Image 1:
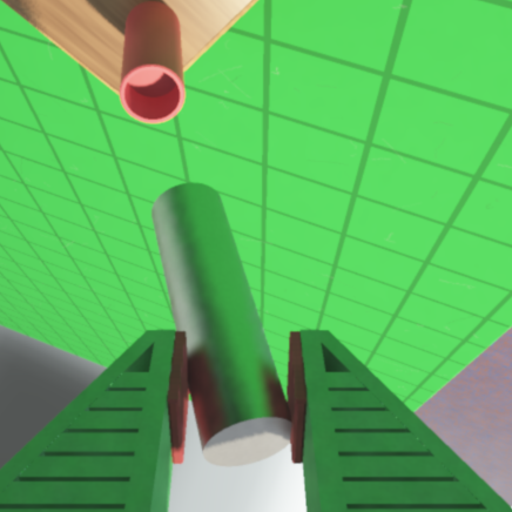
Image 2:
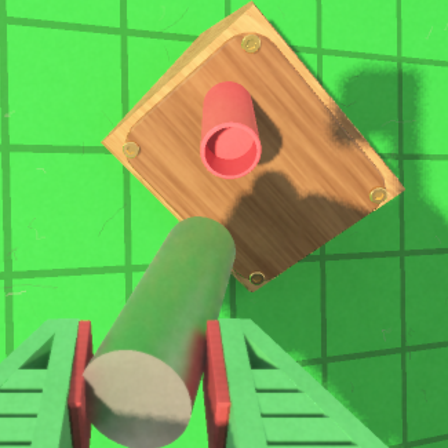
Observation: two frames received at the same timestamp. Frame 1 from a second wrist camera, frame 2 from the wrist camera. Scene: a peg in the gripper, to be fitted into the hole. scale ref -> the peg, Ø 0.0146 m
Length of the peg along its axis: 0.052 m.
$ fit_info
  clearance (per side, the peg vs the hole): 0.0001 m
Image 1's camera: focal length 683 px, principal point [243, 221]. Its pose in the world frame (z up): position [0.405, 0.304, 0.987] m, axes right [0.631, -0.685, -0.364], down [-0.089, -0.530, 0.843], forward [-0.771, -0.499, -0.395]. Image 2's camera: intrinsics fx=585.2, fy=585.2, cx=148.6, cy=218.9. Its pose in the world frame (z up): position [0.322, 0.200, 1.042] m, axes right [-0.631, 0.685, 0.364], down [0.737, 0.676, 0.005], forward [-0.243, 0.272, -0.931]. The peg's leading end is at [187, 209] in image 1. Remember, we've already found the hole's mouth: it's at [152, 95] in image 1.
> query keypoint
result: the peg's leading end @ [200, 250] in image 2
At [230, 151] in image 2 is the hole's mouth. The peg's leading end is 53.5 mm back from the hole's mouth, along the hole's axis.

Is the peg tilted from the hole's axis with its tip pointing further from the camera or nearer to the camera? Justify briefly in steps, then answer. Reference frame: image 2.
Tip at [200, 250]
50 mm back along its center line: [137, 393]
If it were straight, that would be at [191, 442]
The difference has a component of 42.0 px nearer to the camera
At about 5.72 px/mm, that's 42.0 / 5.72 = 7.3 mm
Its rear end leans asin(7.3 / 50) = 8° that way, so its tip points further from the camera
So: further
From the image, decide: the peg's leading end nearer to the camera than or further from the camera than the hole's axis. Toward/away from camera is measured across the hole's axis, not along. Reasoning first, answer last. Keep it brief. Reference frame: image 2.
Image 2: tip at [200, 250], hole at [230, 151]
Image 1: tip at [187, 209], hole at [152, 95]
Let g be the gap along the axis, d the offset away from image 2's camera, and s the offset to the right in image 2
s ≈ -7.5 mm
In image 2 it looks 19.5 mm out along the axis: 0.35 g + 0.93 d + 0.06 s = 19.5
In image 1 it looks 22.5 mm out along the axis: 0.46 g - 0.88 d + 0.14 s = 22.5
Solving: g = 53.6 mm, d = 1.3 mm
So: further
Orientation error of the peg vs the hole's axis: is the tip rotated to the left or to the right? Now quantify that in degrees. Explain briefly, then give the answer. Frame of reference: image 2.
Tip at [200, 250]
50 mm back along its center line: [137, 393]
If it were straight, that would be at [191, 442]
The difference has a component of 51.9 px to the left
At about 7.73 px/mm, that's 51.9 / 7.73 = 6.7 mm
Its rear end leans asin(6.7 / 50) = 8° that way, so its tip points to the right
So: right, 8°
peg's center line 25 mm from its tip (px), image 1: [213, 305]
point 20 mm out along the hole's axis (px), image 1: [152, 133]
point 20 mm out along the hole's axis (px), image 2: [232, 179]
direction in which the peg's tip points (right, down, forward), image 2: [0.24, -0.32, 0.92]
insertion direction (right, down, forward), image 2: [0.10, -0.46, 0.88]
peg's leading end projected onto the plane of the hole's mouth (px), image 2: [204, 156]
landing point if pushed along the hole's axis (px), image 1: [179, 88]
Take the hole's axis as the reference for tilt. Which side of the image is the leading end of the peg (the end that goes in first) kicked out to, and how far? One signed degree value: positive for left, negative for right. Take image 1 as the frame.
9°
